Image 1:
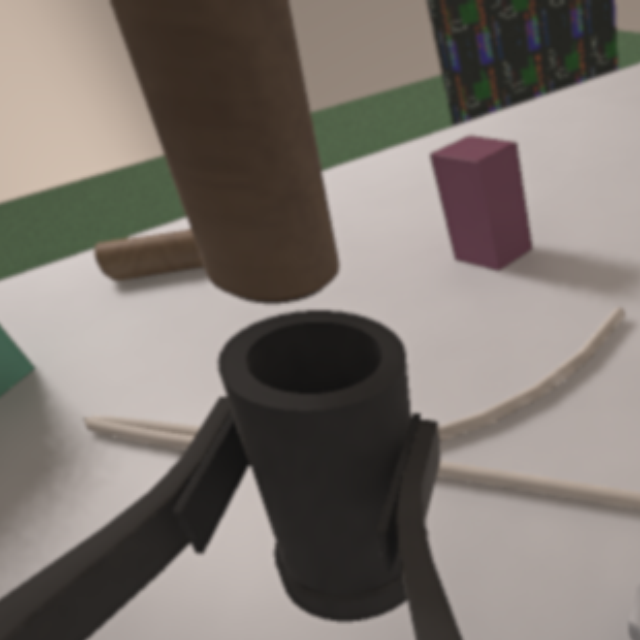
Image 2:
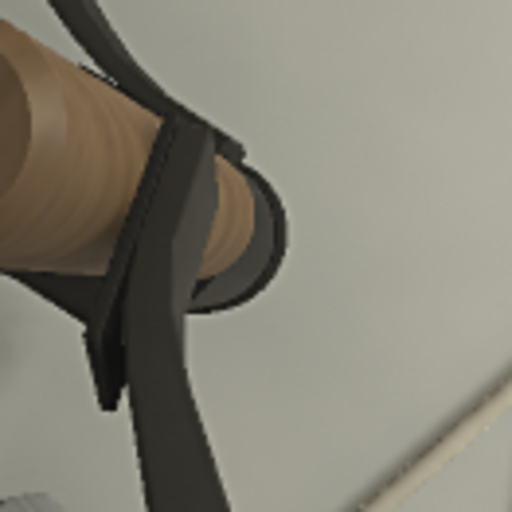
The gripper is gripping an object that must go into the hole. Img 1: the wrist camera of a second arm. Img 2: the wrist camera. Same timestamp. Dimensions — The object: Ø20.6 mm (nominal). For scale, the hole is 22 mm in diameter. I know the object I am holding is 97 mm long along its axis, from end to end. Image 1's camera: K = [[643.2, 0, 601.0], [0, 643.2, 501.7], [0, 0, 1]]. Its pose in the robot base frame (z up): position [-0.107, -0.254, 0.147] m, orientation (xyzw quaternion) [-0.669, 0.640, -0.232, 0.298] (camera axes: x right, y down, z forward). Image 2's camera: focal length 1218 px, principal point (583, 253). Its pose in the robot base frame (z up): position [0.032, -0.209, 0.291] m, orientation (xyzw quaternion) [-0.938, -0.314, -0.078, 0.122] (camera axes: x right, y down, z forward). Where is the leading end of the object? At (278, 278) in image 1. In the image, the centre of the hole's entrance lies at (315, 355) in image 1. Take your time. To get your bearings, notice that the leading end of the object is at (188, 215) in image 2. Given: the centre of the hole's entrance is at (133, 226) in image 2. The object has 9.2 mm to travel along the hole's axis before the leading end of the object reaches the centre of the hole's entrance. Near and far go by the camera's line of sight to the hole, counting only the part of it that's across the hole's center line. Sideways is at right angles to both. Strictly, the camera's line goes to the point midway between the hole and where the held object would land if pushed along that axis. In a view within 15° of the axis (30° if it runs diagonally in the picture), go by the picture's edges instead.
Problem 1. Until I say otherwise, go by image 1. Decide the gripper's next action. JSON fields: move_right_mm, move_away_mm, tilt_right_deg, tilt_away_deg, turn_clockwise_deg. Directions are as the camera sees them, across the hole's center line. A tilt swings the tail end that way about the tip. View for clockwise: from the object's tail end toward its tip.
{"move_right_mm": 3.3, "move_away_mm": -10.2, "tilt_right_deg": 2, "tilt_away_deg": 0, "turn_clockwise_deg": 0}
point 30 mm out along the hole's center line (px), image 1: (279, 174)
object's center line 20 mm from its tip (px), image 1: (244, 153)
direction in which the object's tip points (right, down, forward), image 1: [-0.11, 0.68, 0.72]
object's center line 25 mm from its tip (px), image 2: (149, 202)
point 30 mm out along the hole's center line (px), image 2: (76, 220)
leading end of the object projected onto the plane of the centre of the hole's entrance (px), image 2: (201, 217)
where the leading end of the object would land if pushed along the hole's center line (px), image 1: (289, 326)
